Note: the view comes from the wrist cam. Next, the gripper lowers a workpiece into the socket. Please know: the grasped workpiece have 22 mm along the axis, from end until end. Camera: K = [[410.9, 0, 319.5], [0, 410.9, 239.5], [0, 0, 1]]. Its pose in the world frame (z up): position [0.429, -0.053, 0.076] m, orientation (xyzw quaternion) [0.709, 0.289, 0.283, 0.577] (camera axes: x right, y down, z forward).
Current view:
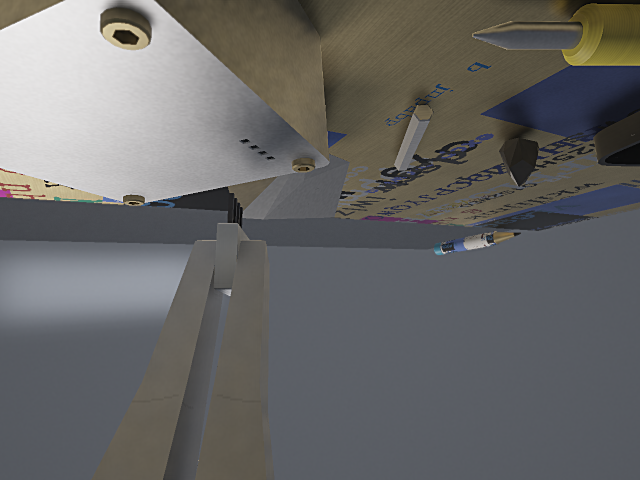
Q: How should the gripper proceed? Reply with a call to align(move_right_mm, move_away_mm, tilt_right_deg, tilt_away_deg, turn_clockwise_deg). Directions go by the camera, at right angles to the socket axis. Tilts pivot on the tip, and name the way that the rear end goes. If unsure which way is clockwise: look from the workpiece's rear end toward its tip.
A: align(5.3, -13.1, 4, 3, -21)

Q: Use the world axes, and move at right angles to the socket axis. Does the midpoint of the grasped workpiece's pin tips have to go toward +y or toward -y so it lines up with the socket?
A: +y

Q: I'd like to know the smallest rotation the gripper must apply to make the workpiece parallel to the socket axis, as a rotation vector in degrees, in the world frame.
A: [-1, 5, 0]

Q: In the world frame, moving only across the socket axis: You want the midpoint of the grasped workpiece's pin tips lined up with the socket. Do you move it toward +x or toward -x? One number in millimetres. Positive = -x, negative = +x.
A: +4.0

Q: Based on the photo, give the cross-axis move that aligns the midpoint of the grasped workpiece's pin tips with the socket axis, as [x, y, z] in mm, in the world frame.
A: [-4.0, 13.5, 0.0]

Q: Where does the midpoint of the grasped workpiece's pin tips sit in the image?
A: [236, 201]

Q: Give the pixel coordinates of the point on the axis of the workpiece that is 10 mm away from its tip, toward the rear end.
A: [234, 242]

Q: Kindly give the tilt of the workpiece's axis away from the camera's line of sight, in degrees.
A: 72

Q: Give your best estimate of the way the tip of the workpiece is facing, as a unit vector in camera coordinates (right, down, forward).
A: [0.00, -0.97, 0.23]

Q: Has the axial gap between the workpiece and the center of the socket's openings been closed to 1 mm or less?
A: No

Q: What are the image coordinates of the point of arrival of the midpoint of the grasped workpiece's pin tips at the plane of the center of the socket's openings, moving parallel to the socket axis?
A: [235, 171]

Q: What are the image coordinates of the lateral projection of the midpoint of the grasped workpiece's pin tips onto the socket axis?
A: [259, 183]
